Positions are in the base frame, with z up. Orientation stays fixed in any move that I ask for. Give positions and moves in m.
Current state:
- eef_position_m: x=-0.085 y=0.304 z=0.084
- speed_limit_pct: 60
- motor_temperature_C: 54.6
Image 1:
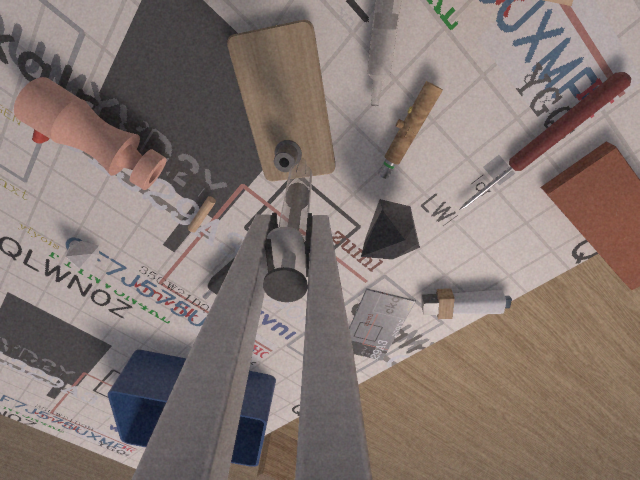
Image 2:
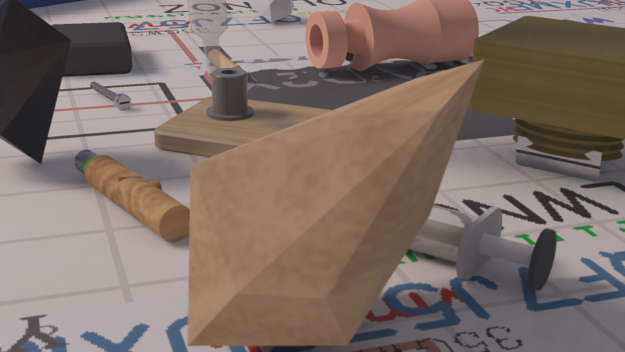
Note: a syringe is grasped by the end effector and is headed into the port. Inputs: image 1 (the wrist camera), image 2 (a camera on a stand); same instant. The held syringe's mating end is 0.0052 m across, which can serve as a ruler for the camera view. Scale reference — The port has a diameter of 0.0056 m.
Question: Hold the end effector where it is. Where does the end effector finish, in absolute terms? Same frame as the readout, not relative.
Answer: x=-0.085 y=0.304 z=0.084
